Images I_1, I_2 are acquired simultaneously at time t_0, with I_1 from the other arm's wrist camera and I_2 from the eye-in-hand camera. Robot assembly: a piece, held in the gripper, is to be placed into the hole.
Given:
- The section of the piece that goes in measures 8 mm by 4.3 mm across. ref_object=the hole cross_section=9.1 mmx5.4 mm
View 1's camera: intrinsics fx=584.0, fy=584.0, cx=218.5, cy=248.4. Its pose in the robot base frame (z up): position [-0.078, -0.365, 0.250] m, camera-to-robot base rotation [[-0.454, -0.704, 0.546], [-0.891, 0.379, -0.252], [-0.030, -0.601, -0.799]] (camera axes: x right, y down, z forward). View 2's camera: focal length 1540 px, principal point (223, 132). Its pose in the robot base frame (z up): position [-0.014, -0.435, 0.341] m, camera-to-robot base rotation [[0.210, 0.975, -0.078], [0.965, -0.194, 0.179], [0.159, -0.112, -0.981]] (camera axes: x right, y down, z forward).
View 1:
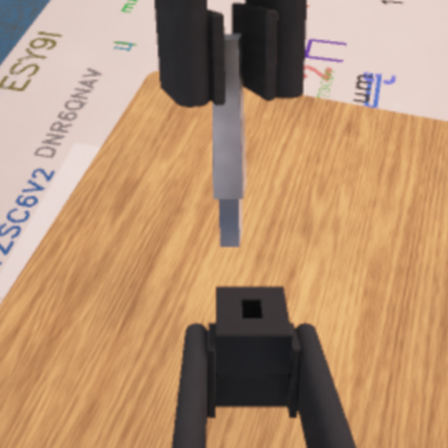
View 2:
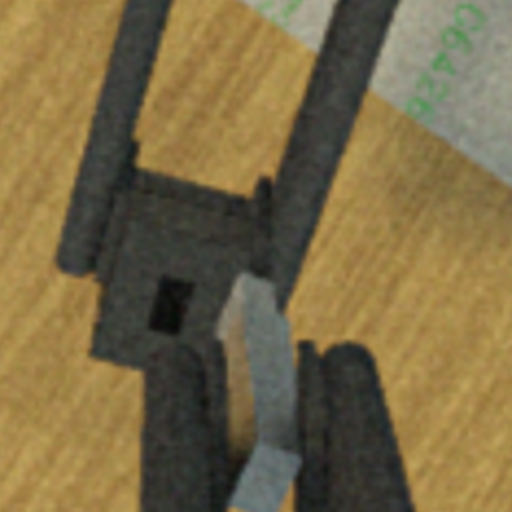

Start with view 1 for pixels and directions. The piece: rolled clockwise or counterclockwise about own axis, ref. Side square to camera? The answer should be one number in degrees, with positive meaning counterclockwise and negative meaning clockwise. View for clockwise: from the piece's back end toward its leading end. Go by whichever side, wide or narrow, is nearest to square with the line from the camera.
-6
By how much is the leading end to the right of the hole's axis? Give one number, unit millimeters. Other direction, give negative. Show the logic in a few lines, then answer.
Leading end at (231, 239), hole at (251, 308)
Gap along the axis ≈ 28.6 mm
Pushed straight in, it lands at (230, 342)
Its miss has a component of 20.8 px left
Scale that way ≈ 3.89 px/mm
Offset = 20.8 / 3.89 = 5.3 mm
Answer: -5.3
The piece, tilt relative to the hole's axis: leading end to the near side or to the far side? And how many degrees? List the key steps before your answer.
Leading end at (231, 239)
30 mm back along its center line: (228, 104)
If it were straight, that would be at (233, 105)
The difference has a component of 0.7 px to the far side
At about 1.33 px/mm, that's 0.7 / 1.33 = 0.5 mm
Its back end leans asin(0.5 / 30) = 1° that way, so its leading end points to the near side
Answer: 1° to the near side
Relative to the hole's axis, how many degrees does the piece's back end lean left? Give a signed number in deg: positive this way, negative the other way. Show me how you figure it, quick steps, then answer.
Leading end at (231, 239)
30 mm back along its center line: (228, 104)
If it were straight, that would be at (233, 105)
The difference has a component of 4.6 px left
At about 5.04 px/mm, that's 4.6 / 5.04 = 0.9 mm
Its back end leans asin(0.9 / 30) = 2° that way, so its leading end points right
Answer: 2
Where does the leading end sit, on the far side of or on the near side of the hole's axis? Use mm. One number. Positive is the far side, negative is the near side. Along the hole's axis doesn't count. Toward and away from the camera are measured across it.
-15.0
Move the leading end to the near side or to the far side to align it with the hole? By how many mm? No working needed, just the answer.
15.0 mm to the far side
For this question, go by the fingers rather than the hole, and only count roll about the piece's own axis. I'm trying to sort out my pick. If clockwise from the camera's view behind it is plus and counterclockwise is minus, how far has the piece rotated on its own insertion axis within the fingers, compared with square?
22°
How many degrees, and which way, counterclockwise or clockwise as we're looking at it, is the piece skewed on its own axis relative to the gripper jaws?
22 degrees clockwise
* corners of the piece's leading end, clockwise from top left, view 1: (224, 231), (241, 232), (239, 247), (220, 247)
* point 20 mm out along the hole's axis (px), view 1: (254, 242)
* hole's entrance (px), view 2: (170, 306)
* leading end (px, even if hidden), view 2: (244, 303)
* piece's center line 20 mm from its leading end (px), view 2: (253, 376)
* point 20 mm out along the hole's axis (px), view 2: (168, 365)
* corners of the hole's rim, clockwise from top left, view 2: (161, 273), (196, 282), (179, 338), (144, 329)
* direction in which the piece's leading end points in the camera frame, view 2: [-0.04, -0.31, 0.95]
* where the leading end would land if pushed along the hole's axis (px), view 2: (238, 225)
